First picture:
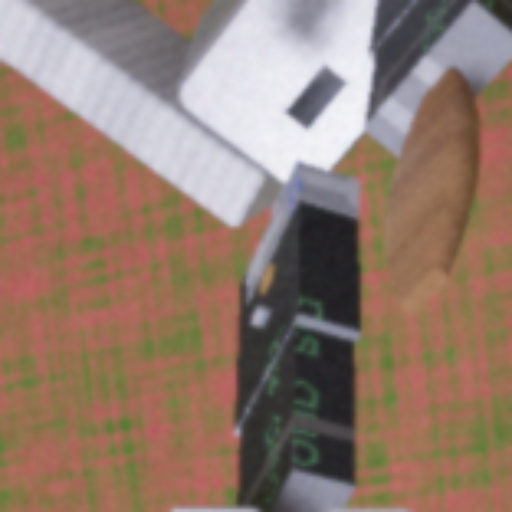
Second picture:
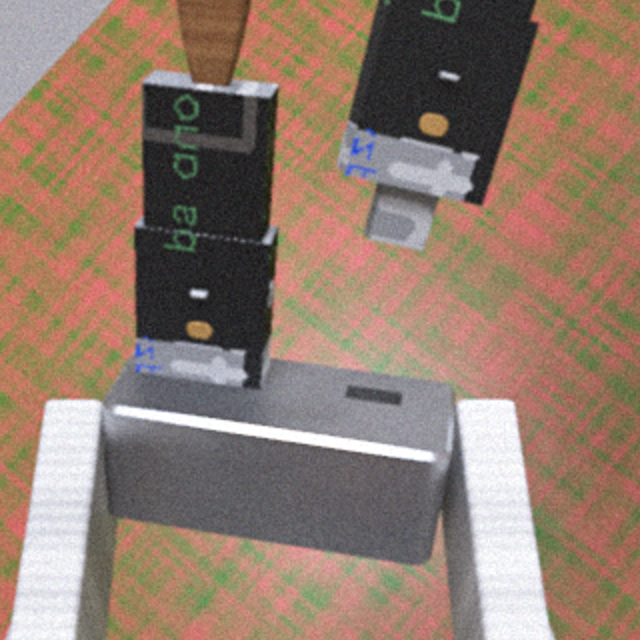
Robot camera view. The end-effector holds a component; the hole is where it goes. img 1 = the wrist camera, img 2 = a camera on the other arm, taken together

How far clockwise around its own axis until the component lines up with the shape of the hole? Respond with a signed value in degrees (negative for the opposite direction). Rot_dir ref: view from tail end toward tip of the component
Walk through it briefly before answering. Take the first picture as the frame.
Across its tip, its midline runs from (283, 183) to (312, 192)
Matched to the hole, that would run from (285, 180) to (310, 194)
So it's rolled about 16° counterclockwise
So: 16
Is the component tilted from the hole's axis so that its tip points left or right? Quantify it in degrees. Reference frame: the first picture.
left, 7°
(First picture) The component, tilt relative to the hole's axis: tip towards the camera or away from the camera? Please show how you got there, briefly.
Tip at (298, 187)
30 mm back along its center line: (294, 429)
If it were straight, that would be at (262, 361)
The difference has a component of 65.9 px away from the camera
At about 10.16 px/mm, that's 65.9 / 10.16 = 6.5 mm
Its tail end leans asin(6.5 / 30) = 13° that way, so its tip points towards the camera
So: towards
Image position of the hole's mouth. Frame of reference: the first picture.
(315, 97)
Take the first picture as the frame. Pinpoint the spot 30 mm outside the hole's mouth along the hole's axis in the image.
(285, 242)
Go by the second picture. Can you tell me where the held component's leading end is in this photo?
(393, 242)
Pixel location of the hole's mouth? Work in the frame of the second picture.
(373, 395)
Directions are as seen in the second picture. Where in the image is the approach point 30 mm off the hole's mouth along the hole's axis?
(406, 150)
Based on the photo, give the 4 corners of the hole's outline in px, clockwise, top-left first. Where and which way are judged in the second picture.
(347, 384), (402, 392), (400, 405), (344, 397)
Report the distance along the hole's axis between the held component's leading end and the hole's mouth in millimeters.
19.8 mm
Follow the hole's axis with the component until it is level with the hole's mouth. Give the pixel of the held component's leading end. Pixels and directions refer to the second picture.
(372, 395)
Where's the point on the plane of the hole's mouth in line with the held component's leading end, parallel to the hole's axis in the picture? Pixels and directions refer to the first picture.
(316, 96)
